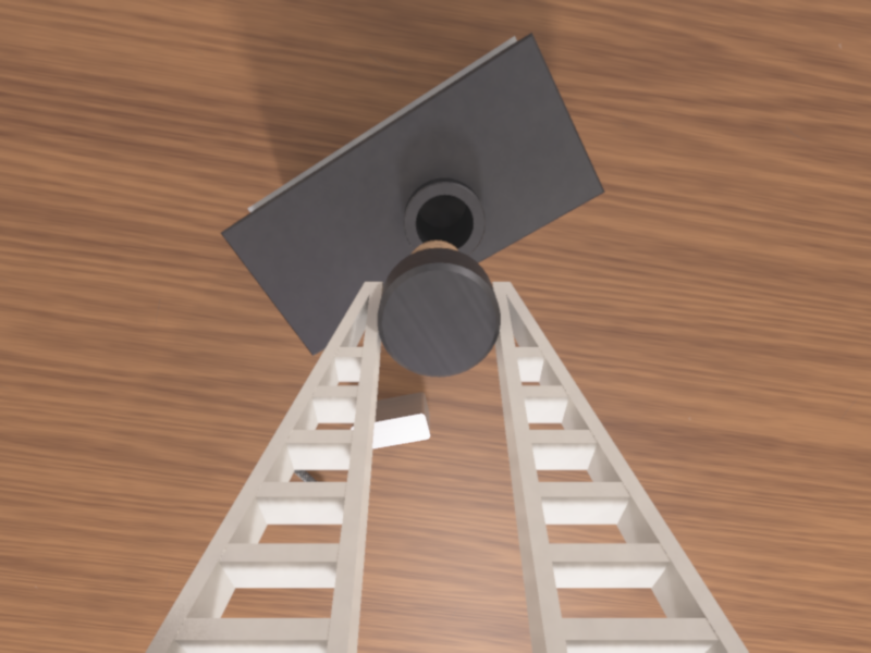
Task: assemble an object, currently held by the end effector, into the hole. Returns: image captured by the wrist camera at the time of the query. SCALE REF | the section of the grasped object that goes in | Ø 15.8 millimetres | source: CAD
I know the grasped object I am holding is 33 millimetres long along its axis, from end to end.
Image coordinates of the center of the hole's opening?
(444, 224)
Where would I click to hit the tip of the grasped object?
(435, 270)
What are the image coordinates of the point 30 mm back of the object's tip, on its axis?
(438, 318)
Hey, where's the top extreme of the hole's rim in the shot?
(445, 194)
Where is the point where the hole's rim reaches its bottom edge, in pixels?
(444, 252)
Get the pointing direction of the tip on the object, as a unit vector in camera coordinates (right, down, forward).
[0.00, -0.39, 0.92]
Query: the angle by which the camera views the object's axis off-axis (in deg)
17 deg
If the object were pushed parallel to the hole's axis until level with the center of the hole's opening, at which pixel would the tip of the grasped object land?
(434, 239)
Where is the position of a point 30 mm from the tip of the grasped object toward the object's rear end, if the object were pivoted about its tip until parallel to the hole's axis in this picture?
(438, 318)
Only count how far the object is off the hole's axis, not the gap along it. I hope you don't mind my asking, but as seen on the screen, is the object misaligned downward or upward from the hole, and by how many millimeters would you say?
Downward, 4 mm
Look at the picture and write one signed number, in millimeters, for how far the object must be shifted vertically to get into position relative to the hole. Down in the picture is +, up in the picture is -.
-4 mm
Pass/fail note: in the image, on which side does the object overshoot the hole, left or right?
Left
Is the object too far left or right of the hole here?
left
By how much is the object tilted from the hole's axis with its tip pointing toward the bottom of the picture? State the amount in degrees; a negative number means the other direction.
0
